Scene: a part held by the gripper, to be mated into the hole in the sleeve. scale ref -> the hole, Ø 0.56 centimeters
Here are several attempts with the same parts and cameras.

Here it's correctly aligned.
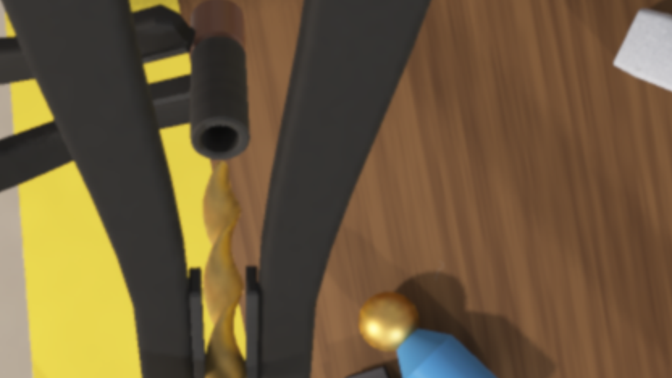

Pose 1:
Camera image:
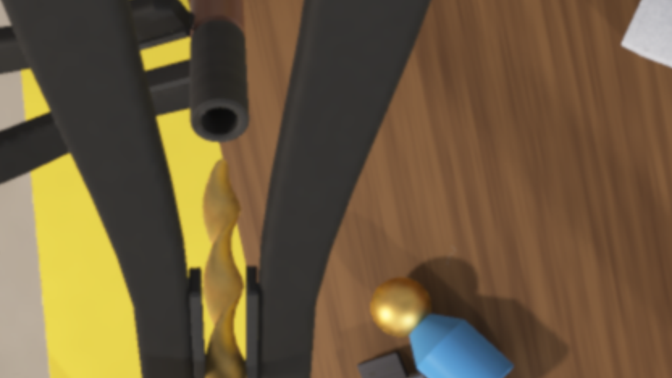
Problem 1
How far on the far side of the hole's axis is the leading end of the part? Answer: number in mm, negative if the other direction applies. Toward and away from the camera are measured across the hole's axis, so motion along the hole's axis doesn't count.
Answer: 0.0
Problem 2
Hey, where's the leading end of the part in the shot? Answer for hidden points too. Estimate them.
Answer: (220, 172)
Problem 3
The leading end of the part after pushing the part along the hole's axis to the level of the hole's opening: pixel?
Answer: (219, 122)
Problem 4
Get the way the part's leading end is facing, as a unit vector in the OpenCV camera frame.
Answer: [0.02, -0.77, 0.63]

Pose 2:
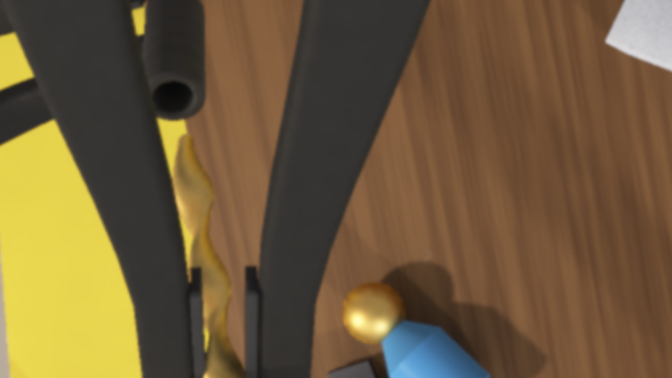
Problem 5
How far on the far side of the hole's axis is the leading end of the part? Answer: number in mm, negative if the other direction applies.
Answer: 3.8
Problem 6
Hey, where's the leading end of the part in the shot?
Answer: (185, 144)
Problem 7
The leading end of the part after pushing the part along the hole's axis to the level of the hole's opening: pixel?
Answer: (185, 120)
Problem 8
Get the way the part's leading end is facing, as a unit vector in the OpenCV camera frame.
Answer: [-0.14, -0.91, 0.40]

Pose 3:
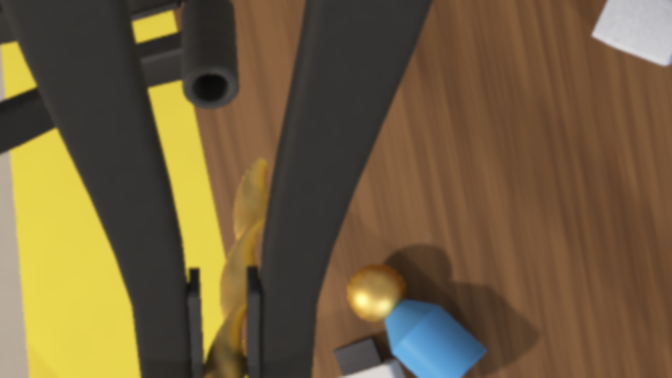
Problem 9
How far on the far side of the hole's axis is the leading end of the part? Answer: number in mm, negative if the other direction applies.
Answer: -0.5
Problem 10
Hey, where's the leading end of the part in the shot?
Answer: (259, 170)
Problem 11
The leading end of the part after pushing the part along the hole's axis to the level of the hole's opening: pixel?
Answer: (253, 83)
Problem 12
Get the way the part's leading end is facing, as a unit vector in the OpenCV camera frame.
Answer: [0.18, -0.78, 0.60]

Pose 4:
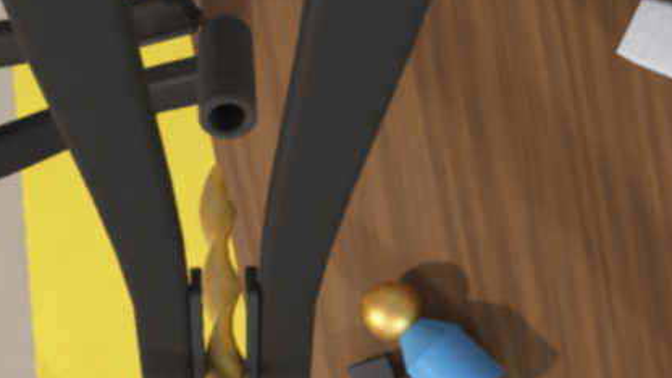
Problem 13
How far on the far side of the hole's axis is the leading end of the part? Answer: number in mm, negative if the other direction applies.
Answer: 2.5
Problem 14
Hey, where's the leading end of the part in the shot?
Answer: (216, 178)
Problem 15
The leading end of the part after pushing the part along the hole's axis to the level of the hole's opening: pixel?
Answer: (215, 132)
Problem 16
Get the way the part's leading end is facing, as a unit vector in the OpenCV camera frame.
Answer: [0.01, -0.74, 0.67]

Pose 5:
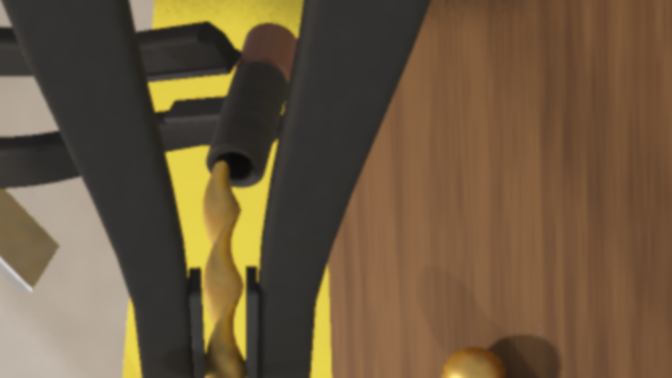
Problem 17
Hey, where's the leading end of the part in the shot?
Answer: (220, 174)
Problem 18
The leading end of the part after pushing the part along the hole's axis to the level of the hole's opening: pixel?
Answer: (223, 165)
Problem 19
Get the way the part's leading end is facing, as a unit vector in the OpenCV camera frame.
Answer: [0.02, -0.76, 0.65]

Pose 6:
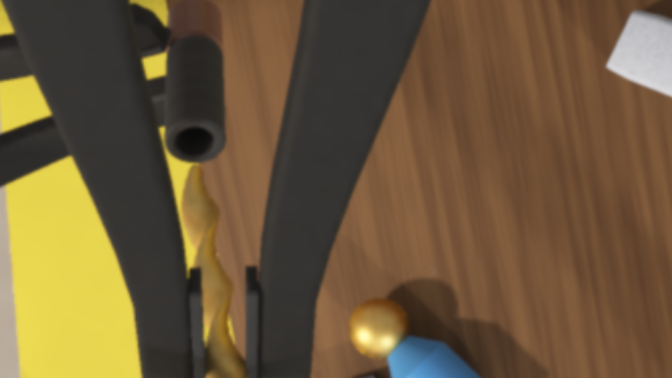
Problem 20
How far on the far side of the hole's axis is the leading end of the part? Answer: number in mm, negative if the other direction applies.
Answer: 3.9
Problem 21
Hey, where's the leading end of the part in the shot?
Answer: (195, 177)
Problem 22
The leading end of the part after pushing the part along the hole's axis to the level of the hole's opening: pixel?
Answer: (195, 162)
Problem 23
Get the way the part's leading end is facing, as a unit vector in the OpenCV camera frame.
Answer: [-0.09, -0.75, 0.65]

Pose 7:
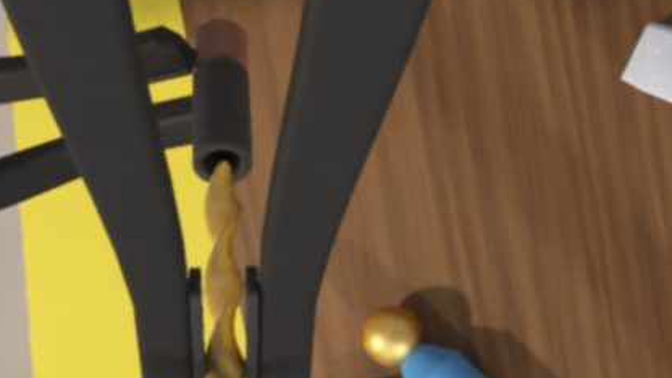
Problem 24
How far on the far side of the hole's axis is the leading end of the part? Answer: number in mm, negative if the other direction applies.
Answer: 0.0
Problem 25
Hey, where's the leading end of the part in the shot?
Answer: (223, 174)
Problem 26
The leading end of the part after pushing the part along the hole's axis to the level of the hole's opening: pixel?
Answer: (222, 165)
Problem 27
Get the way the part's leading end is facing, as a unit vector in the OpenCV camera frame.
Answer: [0.03, -0.76, 0.65]
